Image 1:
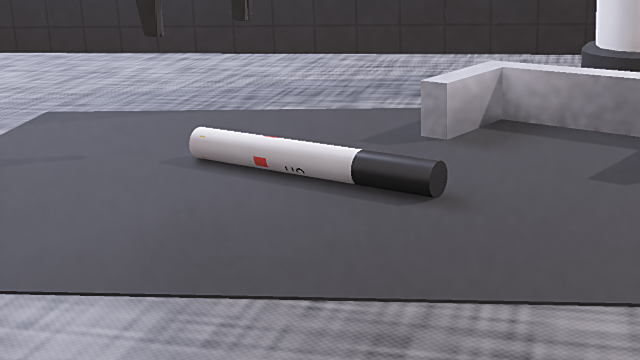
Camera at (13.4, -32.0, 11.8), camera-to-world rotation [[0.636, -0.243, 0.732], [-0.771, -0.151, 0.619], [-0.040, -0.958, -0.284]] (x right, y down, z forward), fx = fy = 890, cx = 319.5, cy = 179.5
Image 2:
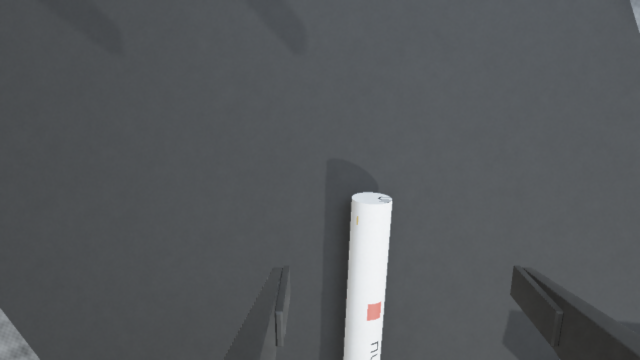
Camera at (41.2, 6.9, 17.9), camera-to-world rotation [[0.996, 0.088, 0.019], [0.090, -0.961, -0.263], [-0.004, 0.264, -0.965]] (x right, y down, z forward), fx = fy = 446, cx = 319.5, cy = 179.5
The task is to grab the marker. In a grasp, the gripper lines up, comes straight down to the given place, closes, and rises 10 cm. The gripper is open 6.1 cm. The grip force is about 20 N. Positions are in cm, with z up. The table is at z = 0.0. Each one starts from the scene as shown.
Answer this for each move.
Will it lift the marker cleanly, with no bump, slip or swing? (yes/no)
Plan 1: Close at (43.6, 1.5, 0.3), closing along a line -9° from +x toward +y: yes
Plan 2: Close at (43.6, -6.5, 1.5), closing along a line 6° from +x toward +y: no
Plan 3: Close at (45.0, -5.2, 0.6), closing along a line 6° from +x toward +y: yes
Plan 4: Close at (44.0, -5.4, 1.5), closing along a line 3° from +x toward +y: no
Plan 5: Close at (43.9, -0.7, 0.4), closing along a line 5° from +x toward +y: yes
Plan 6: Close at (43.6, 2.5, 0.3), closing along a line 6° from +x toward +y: no
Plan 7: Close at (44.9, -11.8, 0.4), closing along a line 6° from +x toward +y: yes
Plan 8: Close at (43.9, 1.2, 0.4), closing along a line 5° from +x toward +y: yes
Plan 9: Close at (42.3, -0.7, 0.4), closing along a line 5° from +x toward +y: yes
